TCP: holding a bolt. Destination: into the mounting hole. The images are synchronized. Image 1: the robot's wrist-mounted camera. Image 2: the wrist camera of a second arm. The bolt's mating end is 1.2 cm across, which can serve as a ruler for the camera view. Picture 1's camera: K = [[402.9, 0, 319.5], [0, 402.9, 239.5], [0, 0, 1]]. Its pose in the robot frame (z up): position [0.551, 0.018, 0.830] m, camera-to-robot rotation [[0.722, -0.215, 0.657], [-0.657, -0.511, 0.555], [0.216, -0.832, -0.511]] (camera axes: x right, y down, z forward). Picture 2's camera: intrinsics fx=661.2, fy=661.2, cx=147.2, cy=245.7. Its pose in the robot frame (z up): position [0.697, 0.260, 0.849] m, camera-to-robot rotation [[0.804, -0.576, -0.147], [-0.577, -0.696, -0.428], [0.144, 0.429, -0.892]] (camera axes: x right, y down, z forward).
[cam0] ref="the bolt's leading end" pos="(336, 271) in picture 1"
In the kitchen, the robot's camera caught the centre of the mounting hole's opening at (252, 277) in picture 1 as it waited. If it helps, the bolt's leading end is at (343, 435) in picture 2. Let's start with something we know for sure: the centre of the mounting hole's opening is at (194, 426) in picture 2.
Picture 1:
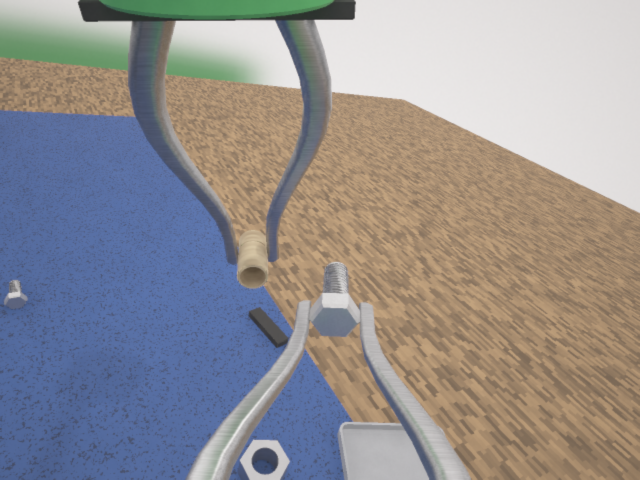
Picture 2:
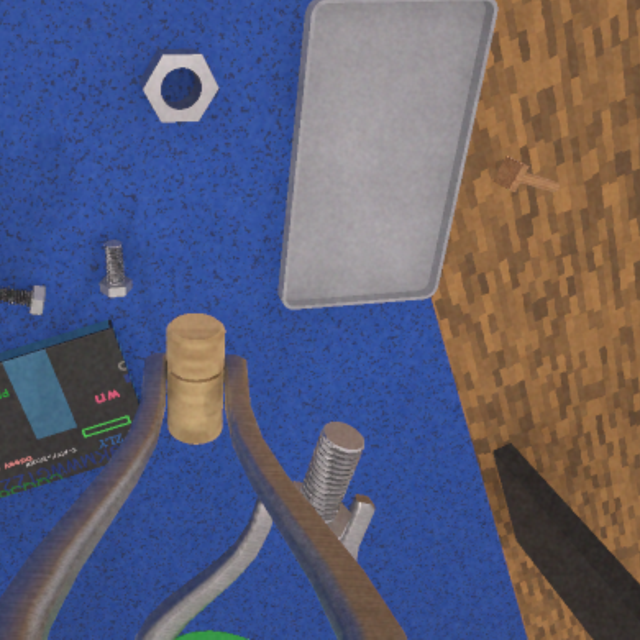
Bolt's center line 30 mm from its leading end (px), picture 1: (334, 313)
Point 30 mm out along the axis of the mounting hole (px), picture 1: (252, 320)
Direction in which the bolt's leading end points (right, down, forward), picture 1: [0.05, -0.54, 0.84]
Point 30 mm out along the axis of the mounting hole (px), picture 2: (194, 505)
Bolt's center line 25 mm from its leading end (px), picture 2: (318, 501)
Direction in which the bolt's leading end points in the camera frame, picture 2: [0.16, -0.89, -0.43]
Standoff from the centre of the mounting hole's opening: 1.2 mm
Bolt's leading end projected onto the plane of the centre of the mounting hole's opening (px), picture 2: (344, 432)
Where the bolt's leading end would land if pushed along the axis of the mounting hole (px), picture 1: (335, 269)
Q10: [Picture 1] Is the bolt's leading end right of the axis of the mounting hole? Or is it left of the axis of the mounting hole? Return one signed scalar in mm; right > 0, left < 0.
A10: 40.6
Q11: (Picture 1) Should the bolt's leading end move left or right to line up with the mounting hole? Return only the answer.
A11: Left
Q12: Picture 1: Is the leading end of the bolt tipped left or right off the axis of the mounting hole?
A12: Right
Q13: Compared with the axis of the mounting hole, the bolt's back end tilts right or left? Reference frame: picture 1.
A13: Left
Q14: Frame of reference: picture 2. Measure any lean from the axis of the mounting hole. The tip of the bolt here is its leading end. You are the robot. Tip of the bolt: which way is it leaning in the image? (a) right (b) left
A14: a
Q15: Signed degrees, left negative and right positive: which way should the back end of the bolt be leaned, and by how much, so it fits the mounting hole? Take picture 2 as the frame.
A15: +11°
